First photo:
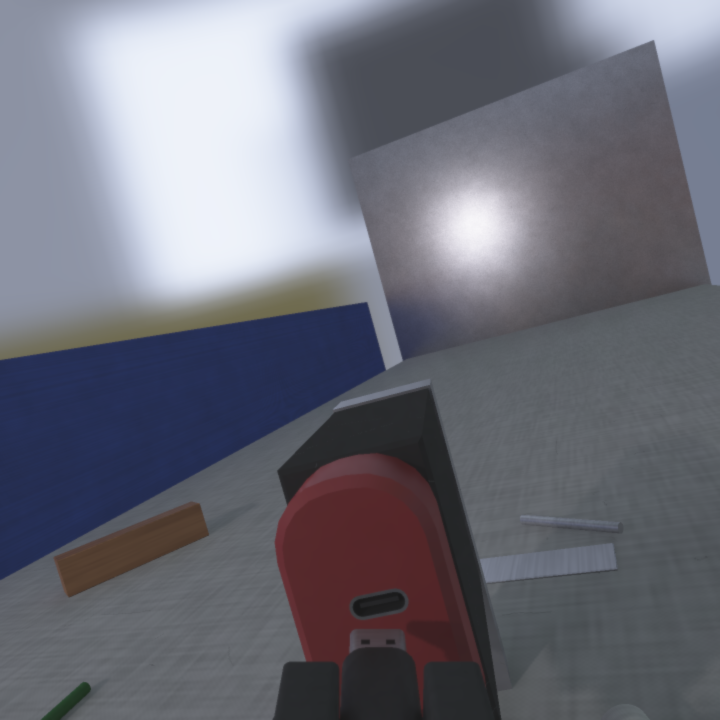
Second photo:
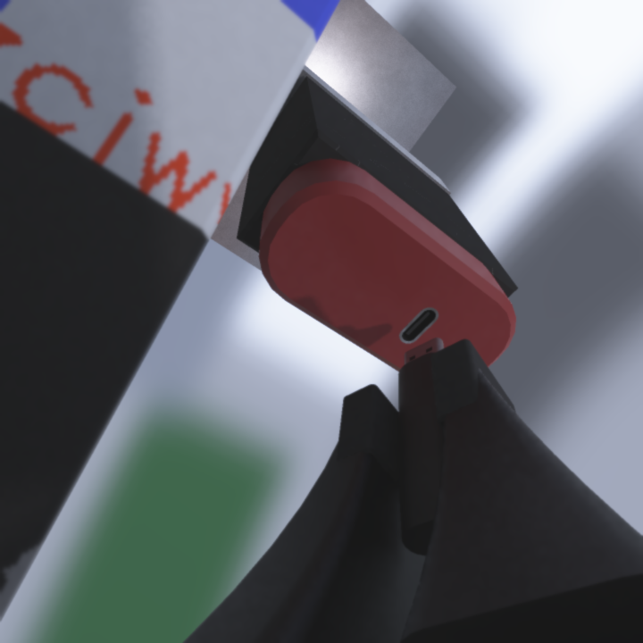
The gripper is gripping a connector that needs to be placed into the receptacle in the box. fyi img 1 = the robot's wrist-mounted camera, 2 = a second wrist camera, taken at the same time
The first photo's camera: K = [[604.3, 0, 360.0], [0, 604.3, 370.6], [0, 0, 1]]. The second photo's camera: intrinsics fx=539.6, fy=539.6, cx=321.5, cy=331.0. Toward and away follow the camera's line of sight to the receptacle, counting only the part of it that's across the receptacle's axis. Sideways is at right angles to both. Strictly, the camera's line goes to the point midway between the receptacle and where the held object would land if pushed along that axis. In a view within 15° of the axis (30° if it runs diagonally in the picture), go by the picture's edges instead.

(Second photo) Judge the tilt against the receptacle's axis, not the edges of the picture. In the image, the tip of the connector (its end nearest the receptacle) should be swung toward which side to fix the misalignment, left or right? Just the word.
left
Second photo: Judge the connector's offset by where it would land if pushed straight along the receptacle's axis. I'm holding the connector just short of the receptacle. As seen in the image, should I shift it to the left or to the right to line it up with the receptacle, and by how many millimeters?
To the right, 1 mm
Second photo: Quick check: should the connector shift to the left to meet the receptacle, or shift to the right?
It should shift to the right.
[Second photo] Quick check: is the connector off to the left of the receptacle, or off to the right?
It's off to the left.
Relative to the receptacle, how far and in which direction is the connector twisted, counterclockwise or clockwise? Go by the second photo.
It's twisted 16° clockwise.
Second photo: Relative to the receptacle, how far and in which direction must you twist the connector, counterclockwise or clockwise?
Twist it 16° counterclockwise.
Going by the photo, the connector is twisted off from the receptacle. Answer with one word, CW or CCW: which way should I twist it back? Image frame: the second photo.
CCW
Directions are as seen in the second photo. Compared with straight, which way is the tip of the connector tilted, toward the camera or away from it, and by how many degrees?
Away from the camera, 4°
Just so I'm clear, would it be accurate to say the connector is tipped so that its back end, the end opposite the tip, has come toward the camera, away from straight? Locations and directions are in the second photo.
Yes
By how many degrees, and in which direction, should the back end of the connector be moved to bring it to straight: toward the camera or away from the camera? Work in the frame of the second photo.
4°, away from the camera
